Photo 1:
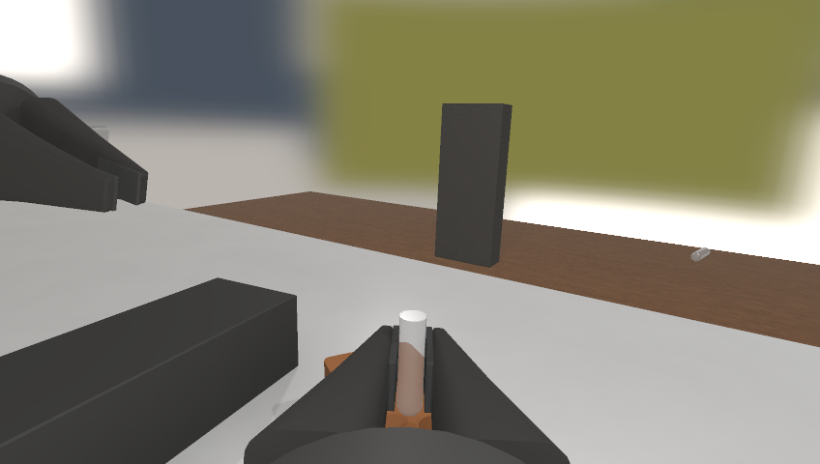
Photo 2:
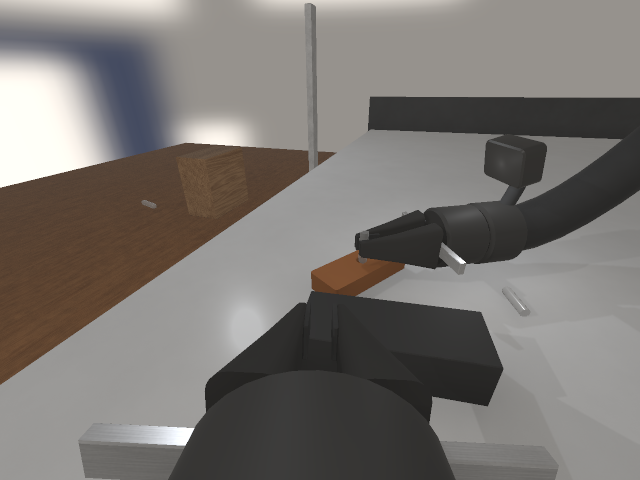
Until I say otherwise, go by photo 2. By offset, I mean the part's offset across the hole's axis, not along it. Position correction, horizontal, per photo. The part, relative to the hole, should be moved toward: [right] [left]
Left
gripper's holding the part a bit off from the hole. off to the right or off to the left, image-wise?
to the right
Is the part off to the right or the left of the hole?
It's off to the right.
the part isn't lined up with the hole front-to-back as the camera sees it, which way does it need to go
back, away from the camera
